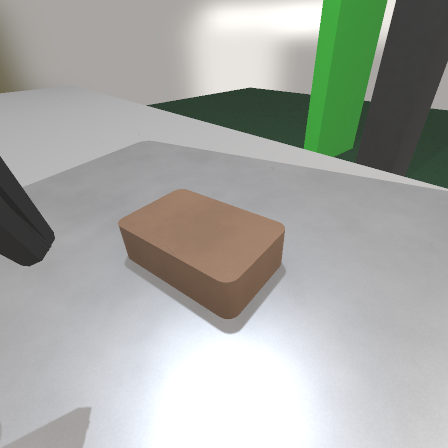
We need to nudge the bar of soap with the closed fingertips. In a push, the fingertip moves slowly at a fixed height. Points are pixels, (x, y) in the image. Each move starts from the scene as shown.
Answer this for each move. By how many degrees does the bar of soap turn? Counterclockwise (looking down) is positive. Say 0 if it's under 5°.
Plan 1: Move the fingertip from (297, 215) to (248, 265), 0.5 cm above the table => -32
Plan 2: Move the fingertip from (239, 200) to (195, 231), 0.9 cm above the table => 26
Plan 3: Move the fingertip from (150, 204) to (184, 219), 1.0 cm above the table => -6
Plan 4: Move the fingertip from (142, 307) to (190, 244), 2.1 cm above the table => 0
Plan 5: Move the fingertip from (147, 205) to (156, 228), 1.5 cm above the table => 11
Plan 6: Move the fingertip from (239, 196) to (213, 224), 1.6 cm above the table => 0
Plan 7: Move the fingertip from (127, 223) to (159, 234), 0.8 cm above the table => 0
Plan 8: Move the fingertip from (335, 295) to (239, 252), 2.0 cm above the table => 0
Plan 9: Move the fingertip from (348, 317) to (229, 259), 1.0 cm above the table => 0
